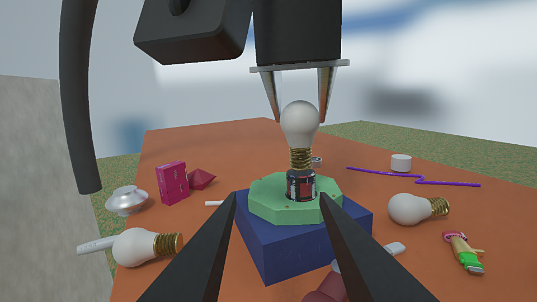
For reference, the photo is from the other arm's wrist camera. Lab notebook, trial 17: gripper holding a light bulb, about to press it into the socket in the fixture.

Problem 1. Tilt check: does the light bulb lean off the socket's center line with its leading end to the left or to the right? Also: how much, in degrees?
0°

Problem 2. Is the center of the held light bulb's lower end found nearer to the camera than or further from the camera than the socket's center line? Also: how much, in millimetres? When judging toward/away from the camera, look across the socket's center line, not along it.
Hard to tell from this view: somewhere between 9.0 mm nearer and 5.0 mm further. A closer look or another angle would help.
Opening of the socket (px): (300, 172)
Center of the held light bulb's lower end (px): (300, 167)
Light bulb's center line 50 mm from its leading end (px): (299, 124)
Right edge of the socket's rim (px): (312, 171)
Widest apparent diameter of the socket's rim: 24 px
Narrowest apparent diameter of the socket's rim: 8 px
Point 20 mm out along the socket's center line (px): (300, 155)
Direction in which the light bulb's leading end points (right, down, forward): [0.05, 0.96, 0.27]
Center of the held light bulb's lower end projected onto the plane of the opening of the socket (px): (300, 172)
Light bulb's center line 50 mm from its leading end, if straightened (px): (299, 124)
